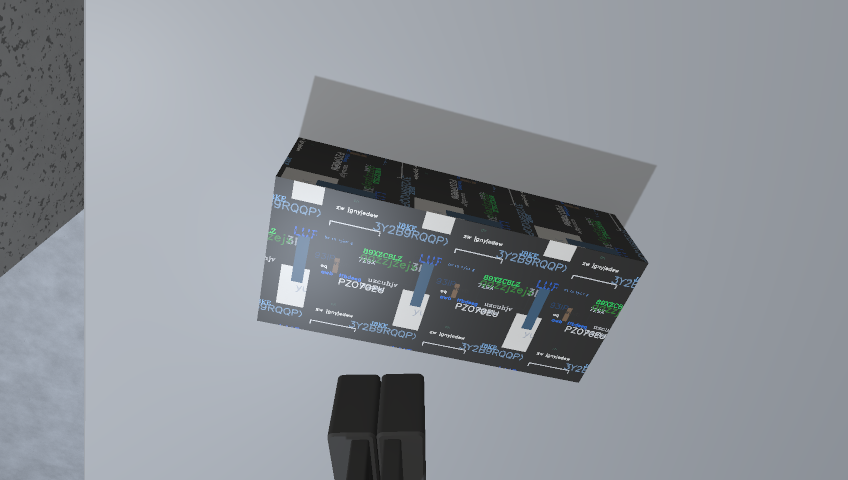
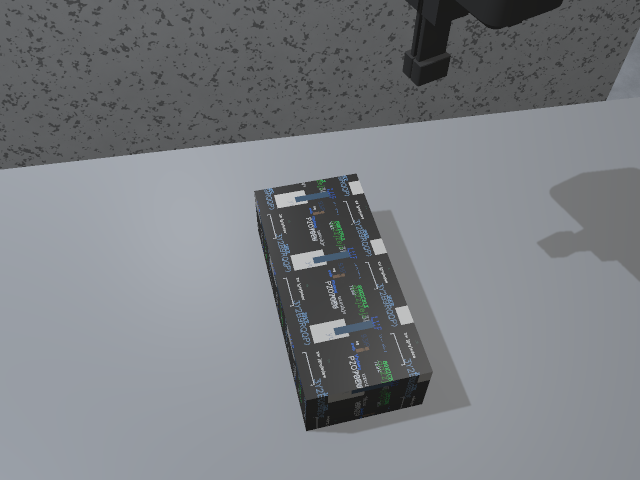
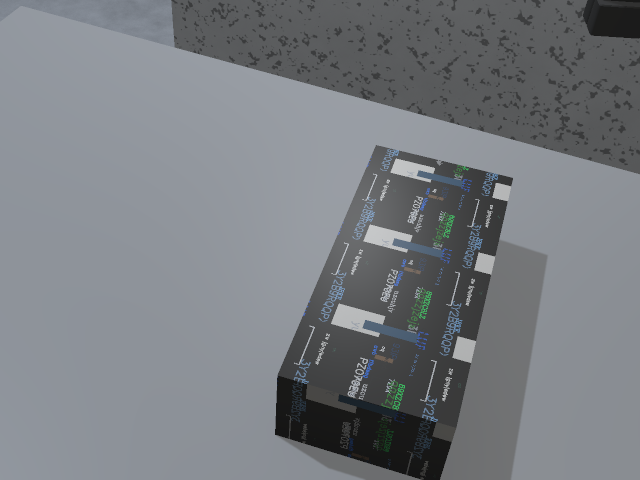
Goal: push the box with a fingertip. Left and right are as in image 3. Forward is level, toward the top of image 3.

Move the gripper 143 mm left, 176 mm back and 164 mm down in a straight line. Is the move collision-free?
Yes
